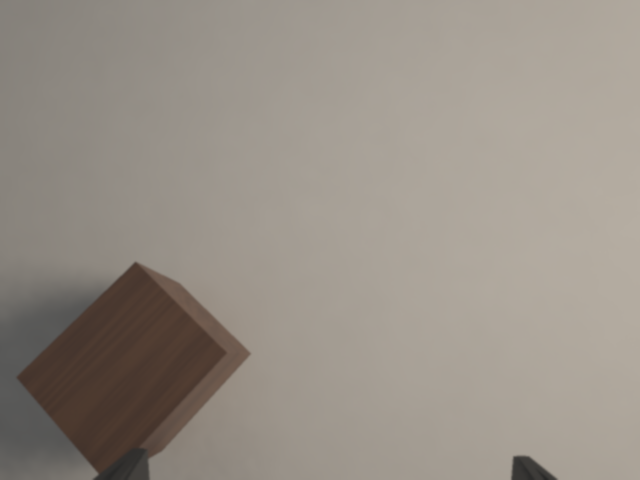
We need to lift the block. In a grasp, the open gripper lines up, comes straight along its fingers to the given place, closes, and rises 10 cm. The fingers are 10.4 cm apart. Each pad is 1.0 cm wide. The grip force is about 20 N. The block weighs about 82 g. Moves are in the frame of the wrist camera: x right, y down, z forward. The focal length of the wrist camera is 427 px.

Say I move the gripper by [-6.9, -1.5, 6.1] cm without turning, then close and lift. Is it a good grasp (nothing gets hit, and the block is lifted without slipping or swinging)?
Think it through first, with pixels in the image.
Open fingertips: [44, 355] and [284, 358]
Their height above the table: 1.6 cm
Way in: clear.
The fingers overlap it by 3.8 cm from their tips.
Width at the pads: 7.3 cm
Once gripped, the pads press on it head-on.
Weight: about 82 g
Center of mass: [149, 363]
The pads can hold that.
Answer: Yes.

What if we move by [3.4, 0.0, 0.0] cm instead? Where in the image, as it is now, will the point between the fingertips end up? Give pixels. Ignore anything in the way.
[448, 467]
